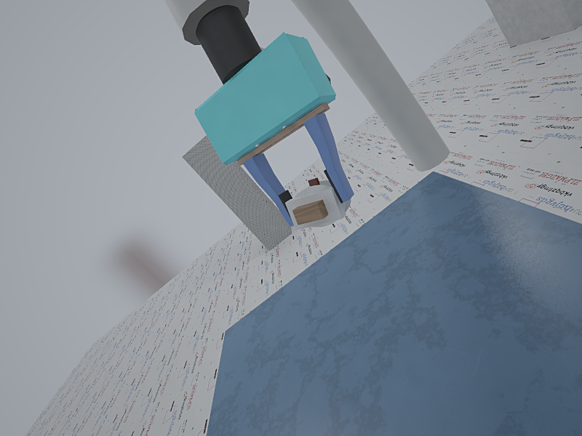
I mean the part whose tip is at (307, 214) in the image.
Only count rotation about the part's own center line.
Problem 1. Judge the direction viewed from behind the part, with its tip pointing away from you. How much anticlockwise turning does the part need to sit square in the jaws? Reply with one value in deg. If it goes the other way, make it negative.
-9
